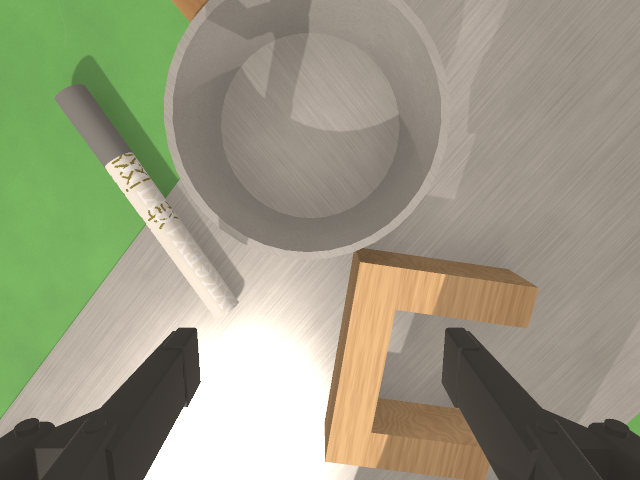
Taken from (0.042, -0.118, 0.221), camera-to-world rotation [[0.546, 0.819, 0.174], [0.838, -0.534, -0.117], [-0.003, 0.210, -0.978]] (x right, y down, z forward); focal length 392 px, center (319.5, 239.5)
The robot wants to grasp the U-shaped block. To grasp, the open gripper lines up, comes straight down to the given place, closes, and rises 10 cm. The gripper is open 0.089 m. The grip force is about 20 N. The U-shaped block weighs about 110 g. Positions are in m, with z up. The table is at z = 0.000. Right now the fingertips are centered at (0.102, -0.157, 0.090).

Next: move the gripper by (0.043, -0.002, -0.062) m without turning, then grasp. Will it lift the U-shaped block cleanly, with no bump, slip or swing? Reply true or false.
true

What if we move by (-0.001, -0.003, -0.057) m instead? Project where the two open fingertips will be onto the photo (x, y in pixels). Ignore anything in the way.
(226, 301) and (401, 301)

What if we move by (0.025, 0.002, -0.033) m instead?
(257, 359) and (452, 359)

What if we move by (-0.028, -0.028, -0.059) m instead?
(157, 282) and (333, 282)

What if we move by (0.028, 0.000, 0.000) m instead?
(244, 413) and (479, 413)

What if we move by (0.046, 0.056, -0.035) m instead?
(382, 334) and (577, 334)

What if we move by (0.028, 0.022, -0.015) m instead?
(294, 362) and (512, 362)
